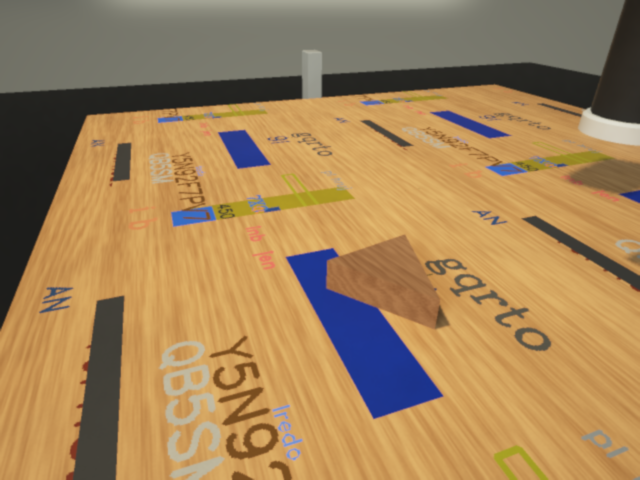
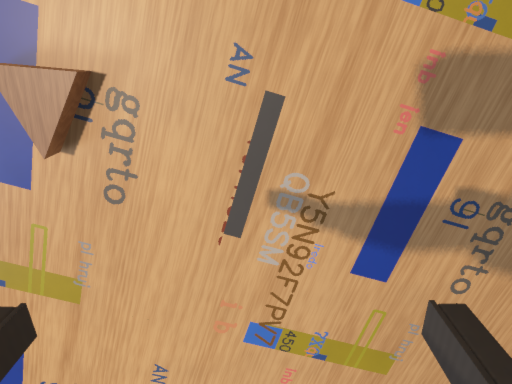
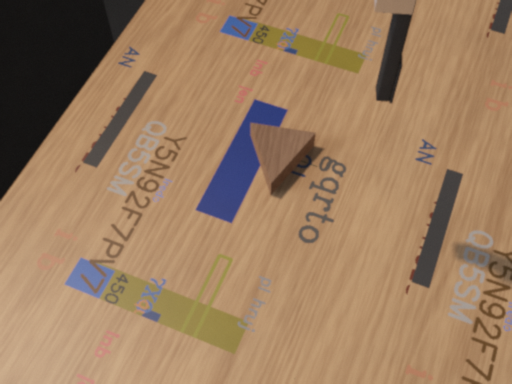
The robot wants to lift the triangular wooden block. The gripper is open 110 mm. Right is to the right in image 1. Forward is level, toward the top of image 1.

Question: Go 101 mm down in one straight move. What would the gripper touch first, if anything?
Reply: Nothing
